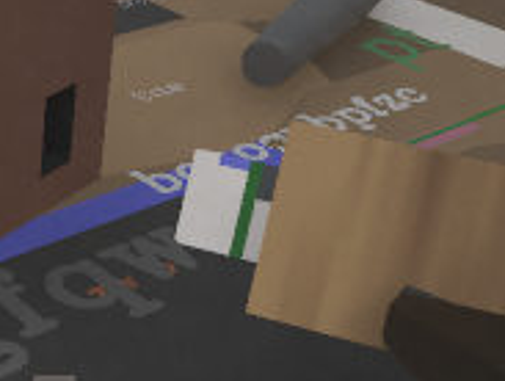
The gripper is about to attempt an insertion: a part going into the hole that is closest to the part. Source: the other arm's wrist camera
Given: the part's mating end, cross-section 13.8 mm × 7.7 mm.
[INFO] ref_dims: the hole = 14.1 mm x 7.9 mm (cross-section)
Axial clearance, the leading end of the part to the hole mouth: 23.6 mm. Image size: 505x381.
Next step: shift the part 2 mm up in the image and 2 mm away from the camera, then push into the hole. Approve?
Not yet. That move goes the wrong way. Swing the part's tail end 8.5° down in the image and 16.1° toward the camera, pivoting on its tip. Twist it 27.6° counterclockwise, as seen from its tail end. Shift the part 2 mm up in the image and 2 mm toward the camera. Then push it straight in.

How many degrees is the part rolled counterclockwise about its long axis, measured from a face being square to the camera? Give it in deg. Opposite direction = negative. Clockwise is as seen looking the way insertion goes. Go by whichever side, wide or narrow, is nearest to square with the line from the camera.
2.0

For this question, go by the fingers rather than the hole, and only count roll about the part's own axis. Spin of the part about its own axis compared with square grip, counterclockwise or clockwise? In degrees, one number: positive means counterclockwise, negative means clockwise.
-27.8
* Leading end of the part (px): (188,194)
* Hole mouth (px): (58,130)
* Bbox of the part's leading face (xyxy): [174, 150, 201, 239]
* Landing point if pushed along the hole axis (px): (60,142)
